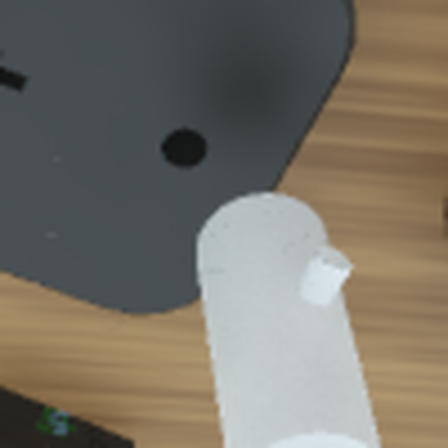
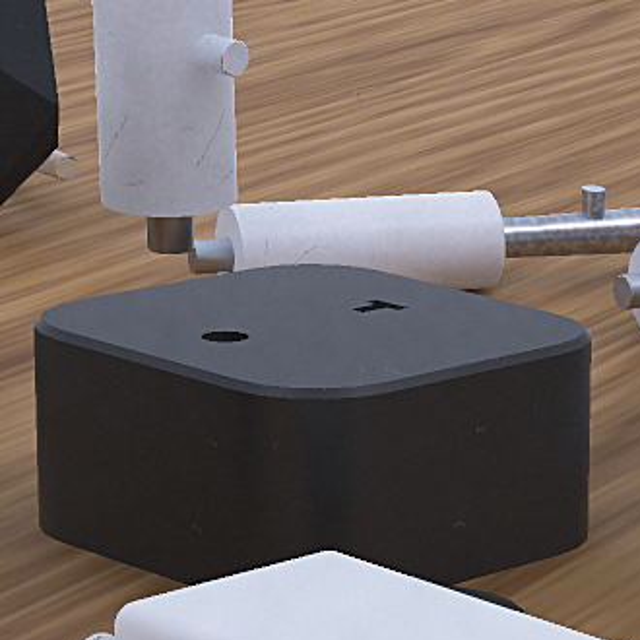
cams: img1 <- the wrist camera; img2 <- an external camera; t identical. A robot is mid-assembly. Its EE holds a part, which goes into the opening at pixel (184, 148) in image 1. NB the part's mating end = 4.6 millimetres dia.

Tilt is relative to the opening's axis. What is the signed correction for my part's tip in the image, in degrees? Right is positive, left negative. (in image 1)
4°
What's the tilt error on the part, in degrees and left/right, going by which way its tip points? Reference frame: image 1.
4° left
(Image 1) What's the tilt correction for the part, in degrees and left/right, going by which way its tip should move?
4° right
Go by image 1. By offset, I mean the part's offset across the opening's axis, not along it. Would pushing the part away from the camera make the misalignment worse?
Yes
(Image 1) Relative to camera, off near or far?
Far
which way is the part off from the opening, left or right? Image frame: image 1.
right
